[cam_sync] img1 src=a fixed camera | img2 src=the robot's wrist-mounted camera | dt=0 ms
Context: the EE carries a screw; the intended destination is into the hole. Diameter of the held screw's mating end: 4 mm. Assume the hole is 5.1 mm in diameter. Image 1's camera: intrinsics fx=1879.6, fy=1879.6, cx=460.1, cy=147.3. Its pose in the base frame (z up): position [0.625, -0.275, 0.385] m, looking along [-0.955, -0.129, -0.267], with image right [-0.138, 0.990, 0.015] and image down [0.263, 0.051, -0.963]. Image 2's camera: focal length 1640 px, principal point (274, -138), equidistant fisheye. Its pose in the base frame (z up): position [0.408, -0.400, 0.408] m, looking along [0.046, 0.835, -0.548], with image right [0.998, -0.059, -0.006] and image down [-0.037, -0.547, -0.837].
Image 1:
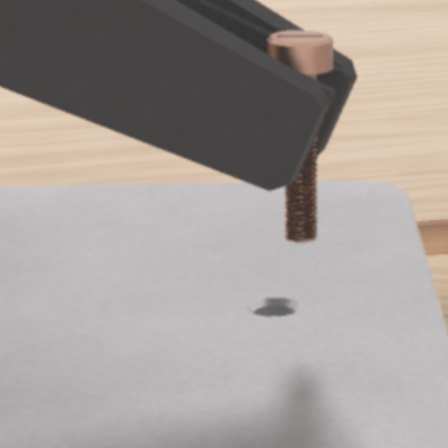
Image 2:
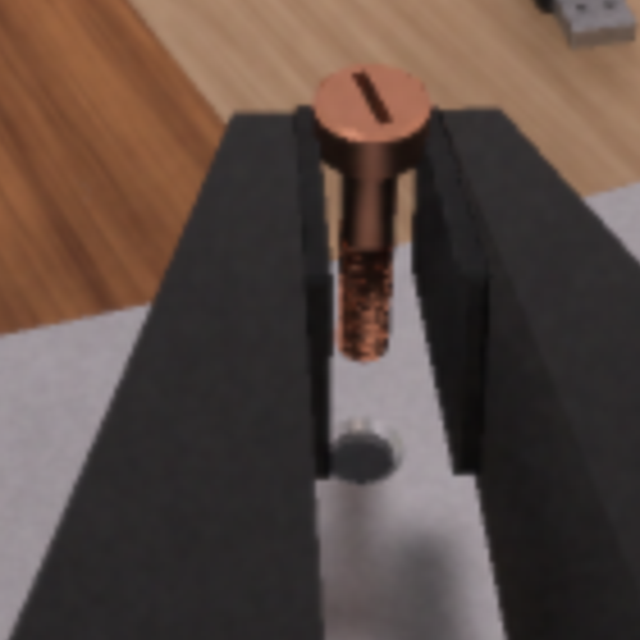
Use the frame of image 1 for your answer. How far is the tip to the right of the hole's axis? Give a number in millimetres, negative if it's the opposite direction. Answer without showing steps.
3.2

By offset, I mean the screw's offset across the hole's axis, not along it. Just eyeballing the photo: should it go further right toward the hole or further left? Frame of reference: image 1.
It should go further left.

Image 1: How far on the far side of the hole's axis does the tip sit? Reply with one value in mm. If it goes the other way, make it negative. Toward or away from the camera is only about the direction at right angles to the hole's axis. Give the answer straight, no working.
-0.9

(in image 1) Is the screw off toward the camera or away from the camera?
toward the camera
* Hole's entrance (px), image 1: (274, 307)
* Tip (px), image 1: (301, 238)
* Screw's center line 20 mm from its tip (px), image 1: (300, 73)
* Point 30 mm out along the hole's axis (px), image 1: (271, 63)
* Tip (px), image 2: (362, 343)
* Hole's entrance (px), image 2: (360, 451)
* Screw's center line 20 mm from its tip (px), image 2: (370, 147)
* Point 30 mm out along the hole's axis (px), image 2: (375, 172)
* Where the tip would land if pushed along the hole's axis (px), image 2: (359, 416)
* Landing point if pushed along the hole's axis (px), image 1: (301, 309)

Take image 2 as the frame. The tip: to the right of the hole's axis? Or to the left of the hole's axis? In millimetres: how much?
Left, 0.3 mm
